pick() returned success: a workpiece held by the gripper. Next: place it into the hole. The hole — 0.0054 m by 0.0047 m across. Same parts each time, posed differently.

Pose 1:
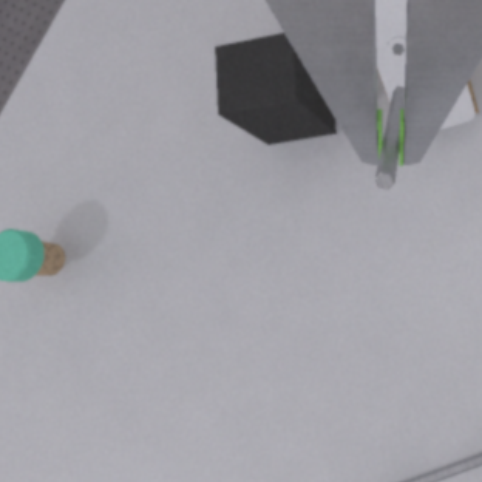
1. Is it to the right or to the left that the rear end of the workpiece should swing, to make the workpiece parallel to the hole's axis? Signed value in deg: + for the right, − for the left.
2

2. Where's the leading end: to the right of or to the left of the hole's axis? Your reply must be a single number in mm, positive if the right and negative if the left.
1.1

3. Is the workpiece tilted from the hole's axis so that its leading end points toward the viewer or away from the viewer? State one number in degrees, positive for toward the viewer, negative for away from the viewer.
-5

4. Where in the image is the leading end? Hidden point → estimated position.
(399, 92)

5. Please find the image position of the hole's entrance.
(398, 49)

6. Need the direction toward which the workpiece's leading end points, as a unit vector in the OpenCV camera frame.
[0.06, -0.42, 0.90]

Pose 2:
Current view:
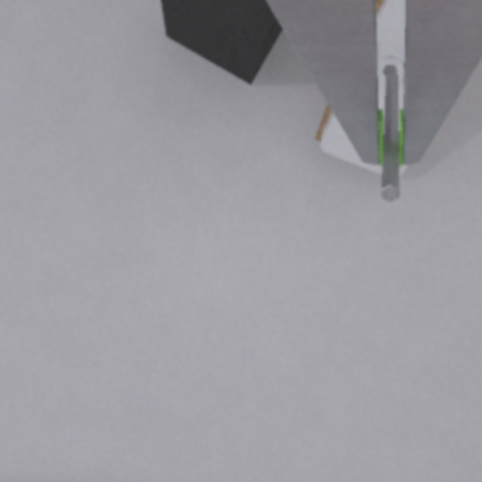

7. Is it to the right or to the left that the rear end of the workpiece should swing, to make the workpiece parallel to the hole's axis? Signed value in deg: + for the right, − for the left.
0

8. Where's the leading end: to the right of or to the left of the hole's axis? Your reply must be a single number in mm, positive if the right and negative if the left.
0.6

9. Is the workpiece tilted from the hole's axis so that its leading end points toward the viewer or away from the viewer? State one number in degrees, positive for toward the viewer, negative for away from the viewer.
-3

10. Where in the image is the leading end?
(392, 77)

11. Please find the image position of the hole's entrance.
(390, 71)

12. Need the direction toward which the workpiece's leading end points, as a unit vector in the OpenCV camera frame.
[0.01, -0.52, 0.86]

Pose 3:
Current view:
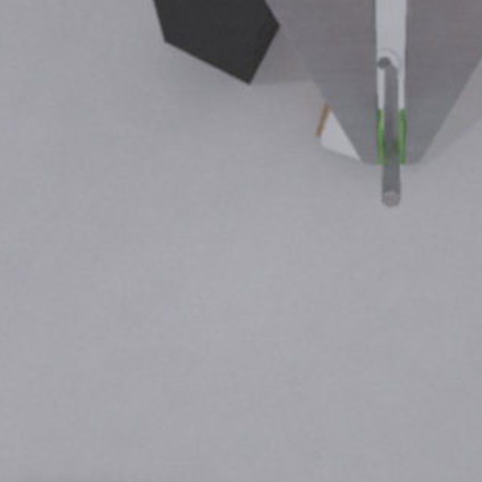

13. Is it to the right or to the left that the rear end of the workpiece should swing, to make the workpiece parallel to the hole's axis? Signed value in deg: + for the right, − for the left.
0

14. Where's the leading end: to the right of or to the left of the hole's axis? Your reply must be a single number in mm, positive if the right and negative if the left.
2.1

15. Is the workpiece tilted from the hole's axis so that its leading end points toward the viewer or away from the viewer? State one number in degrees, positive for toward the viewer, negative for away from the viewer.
0

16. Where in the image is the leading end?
(391, 70)

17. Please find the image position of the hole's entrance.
(384, 63)

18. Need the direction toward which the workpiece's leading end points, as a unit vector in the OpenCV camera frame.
[0.00, -0.56, 0.83]

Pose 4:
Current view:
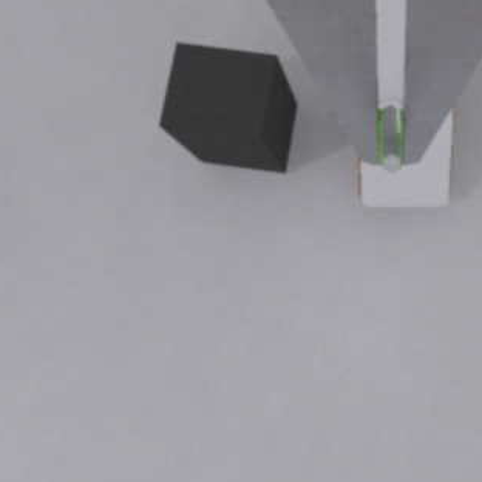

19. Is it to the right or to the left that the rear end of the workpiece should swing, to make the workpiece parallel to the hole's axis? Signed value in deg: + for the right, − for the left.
0

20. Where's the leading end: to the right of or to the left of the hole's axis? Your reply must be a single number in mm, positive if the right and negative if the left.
-0.2

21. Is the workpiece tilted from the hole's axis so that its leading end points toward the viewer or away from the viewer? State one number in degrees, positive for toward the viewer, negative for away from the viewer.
-14

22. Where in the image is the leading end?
(389, 111)

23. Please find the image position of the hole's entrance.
(390, 112)

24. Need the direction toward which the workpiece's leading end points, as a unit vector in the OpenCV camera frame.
[-0.01, -0.29, 0.96]

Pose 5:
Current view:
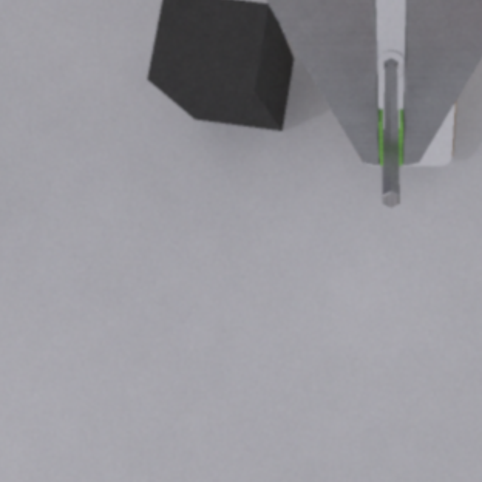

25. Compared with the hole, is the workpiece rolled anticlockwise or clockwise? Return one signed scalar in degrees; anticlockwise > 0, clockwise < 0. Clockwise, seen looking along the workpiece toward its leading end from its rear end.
0

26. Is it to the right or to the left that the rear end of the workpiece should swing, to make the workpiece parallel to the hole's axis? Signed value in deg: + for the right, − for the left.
0

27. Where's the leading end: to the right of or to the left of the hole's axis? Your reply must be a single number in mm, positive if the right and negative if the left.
0.0

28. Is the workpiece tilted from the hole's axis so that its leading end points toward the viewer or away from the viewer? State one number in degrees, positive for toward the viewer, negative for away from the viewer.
0

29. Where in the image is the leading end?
(391, 70)

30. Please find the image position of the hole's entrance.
(391, 65)

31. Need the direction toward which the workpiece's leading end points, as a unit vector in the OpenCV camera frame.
[0.00, -0.56, 0.83]

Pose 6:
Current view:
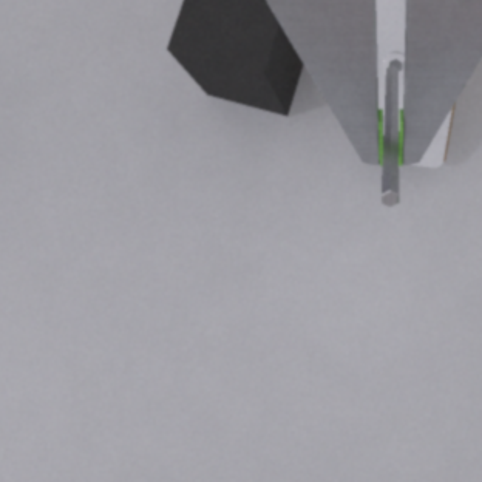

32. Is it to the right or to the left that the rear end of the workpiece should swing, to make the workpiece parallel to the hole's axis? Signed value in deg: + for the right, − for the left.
-4

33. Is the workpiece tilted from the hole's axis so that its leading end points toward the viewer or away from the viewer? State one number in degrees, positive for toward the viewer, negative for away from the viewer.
0

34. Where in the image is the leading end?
(392, 71)

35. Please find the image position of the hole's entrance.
(395, 66)

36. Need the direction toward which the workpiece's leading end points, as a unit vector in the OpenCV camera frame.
[0.01, -0.56, 0.83]

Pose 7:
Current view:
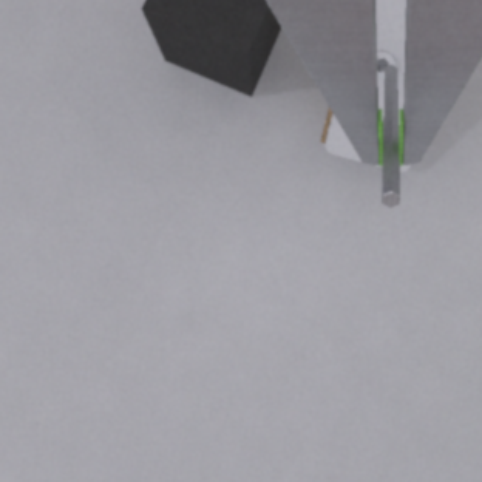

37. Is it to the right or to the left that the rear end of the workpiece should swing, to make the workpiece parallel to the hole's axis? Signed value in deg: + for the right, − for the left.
0

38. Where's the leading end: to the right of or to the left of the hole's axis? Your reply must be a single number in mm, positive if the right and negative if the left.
3.0

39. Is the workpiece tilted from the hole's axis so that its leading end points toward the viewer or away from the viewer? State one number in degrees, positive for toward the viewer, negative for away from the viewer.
0

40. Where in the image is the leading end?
(391, 70)

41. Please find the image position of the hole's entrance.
(381, 65)

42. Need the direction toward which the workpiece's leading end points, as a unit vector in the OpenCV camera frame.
[0.00, -0.56, 0.83]

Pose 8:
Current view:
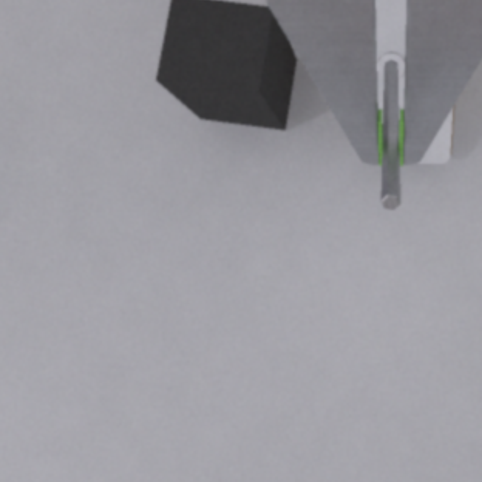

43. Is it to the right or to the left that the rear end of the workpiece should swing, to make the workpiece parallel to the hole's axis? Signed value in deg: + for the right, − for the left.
0

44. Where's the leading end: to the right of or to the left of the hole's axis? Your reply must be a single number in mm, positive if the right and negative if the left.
0.0

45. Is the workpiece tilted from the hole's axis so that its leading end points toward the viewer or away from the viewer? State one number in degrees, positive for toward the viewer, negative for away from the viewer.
2

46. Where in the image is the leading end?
(391, 67)

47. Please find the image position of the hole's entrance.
(391, 66)

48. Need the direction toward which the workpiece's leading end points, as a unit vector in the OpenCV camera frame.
[0.00, -0.58, 0.81]
